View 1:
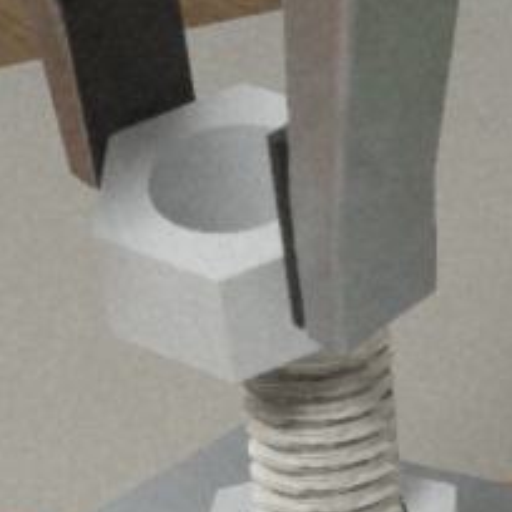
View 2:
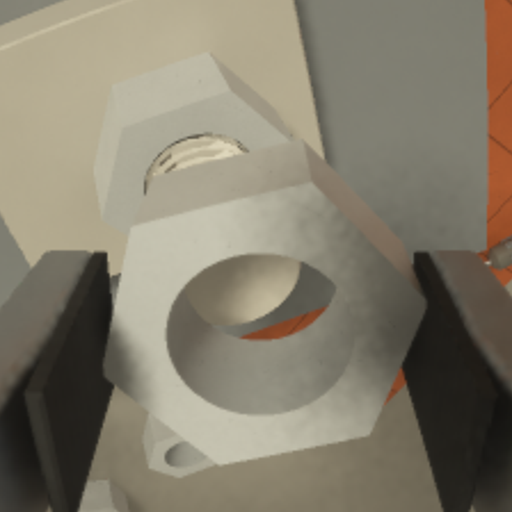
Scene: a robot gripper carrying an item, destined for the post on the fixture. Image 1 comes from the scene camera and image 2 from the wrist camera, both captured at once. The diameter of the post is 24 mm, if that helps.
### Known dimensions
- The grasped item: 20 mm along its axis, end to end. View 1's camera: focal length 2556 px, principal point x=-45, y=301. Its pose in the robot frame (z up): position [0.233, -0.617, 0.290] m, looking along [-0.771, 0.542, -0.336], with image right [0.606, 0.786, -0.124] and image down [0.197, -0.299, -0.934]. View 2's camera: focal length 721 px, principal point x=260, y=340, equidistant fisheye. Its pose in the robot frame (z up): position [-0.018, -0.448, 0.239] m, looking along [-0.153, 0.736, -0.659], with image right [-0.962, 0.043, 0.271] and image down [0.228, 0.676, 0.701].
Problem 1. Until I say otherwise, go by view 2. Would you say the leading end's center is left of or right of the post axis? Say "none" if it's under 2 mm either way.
right

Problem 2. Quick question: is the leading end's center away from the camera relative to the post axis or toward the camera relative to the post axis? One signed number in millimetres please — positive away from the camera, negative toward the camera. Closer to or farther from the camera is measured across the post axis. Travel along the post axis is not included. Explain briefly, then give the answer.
View 2: leading end at x=260, y=272, post at x=239, y=280
View 1: leading end at x=247, y=281, post at x=314, y=331
Let g be the gap along the axis, d the offset away from view 2's camera, and s the offset to the right in view 2
s ≈ 3.7 mm
In view 2 it looks 0.0 mm out along the axis: 0.69 g + 0.72 d - 0.02 s = 0.0
In view 1 it looks 8.3 mm out along the axis: 0.93 g + 0.3 d + 0.2 s = 8.3
Solving: g = 11.7 mm, d = -11.1 mm
Answer: -11.1

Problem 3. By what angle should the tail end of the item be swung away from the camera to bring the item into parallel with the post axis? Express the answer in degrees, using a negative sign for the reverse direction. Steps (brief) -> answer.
If it were straight, the item would be seen about 44° from end-on
It's seen about 25° from end-on
Its tail end leans 44 - 25 = 19° toward the camera, so its leading end points away from the camera
Answer: +19

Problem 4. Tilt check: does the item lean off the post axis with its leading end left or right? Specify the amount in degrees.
10 degrees right
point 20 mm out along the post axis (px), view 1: x=303, y=208
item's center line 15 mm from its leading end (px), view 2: x=260, y=319
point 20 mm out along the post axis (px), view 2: x=271, y=362
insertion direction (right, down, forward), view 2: [-0.27, -0.70, 0.66]
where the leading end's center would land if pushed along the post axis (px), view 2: x=241, y=227
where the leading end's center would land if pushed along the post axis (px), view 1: x=253, y=353
